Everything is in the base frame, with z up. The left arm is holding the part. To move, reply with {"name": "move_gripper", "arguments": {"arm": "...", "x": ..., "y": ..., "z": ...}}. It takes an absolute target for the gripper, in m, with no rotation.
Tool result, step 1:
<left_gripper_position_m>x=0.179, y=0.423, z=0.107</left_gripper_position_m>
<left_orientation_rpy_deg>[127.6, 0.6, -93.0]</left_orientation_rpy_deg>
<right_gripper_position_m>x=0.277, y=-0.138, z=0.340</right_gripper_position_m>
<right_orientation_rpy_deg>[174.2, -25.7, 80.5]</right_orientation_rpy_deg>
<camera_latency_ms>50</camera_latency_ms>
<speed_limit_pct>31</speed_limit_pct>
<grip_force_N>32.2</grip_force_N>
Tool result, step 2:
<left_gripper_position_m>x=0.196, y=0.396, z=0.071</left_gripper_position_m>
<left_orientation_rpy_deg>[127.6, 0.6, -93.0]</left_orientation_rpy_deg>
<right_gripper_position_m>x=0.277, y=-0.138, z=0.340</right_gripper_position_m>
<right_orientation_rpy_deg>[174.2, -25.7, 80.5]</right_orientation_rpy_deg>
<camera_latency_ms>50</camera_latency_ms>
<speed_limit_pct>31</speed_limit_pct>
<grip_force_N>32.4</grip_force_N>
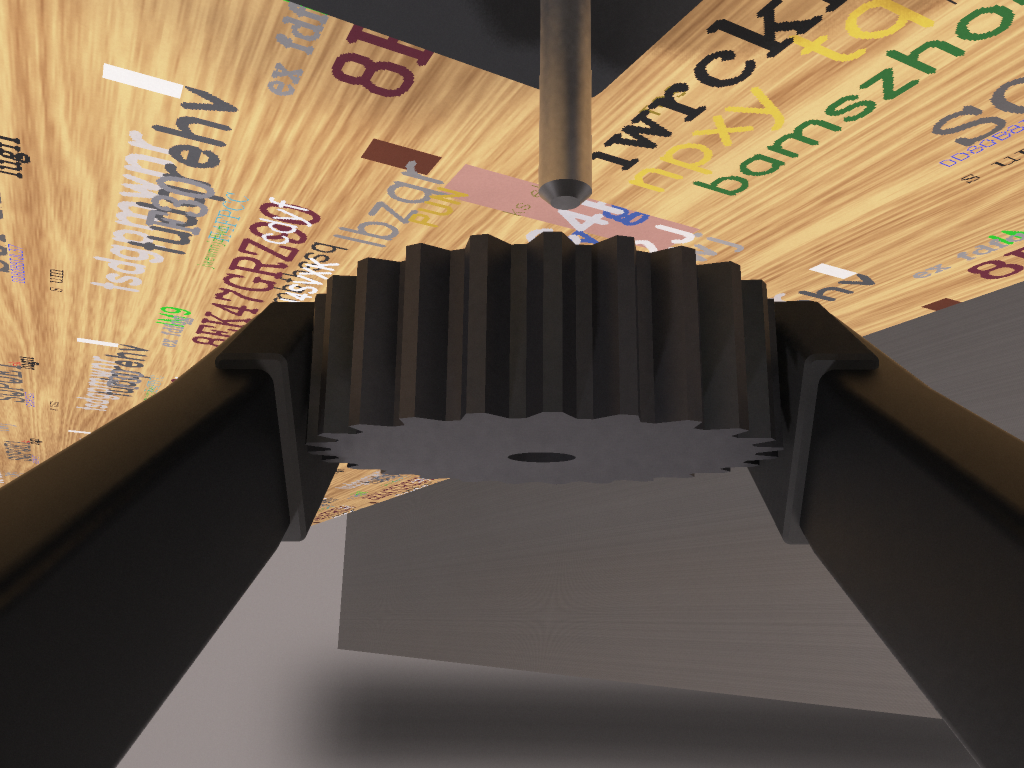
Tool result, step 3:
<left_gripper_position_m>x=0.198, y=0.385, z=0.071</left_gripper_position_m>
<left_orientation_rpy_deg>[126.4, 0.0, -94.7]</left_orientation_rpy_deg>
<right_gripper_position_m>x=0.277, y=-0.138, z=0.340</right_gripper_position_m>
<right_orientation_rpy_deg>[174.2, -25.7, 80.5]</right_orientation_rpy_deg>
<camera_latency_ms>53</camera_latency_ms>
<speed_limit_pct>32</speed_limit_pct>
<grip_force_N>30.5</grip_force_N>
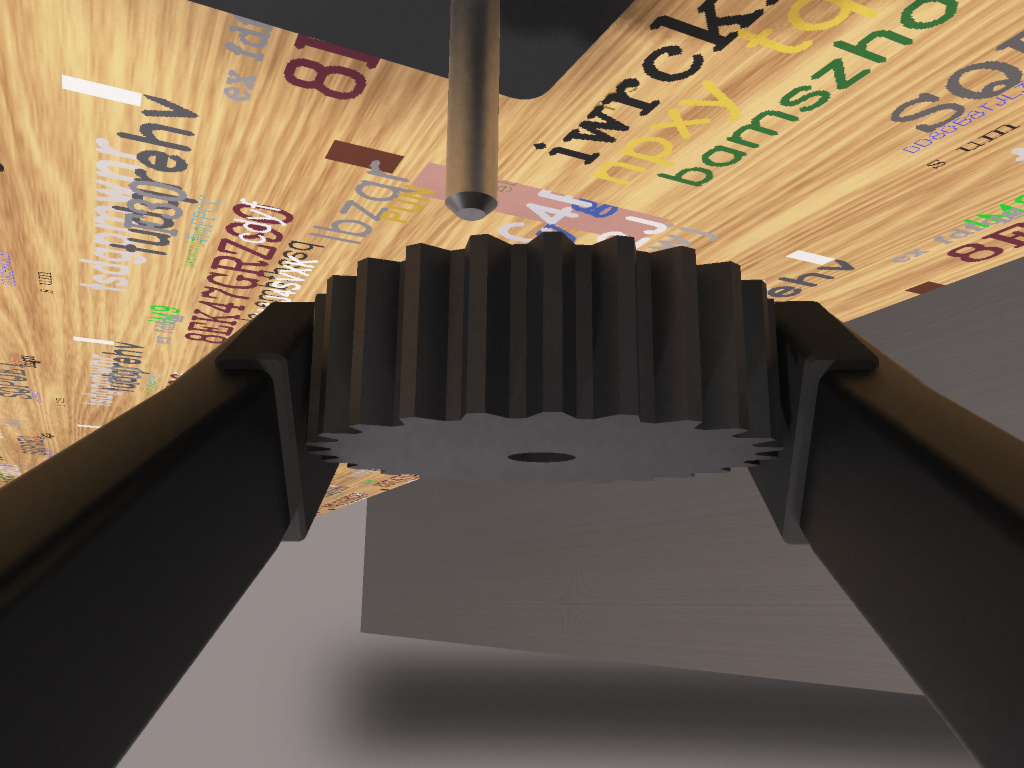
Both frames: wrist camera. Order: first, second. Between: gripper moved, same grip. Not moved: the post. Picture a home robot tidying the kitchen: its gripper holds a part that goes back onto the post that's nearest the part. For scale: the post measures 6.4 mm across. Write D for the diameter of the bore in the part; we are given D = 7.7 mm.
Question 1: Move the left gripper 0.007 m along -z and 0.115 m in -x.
{"name": "move_gripper", "arguments": {"arm": "left", "x": 0.083, "y": 0.385, "z": 0.064}}
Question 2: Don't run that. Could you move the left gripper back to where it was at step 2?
{"name": "move_gripper", "arguments": {"arm": "left", "x": 0.196, "y": 0.396, "z": 0.071}}
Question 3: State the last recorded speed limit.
32%
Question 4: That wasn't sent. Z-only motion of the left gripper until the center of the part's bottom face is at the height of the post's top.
{"name": "move_gripper", "arguments": {"arm": "left", "x": 0.198, "y": 0.385, "z": 0.057}}
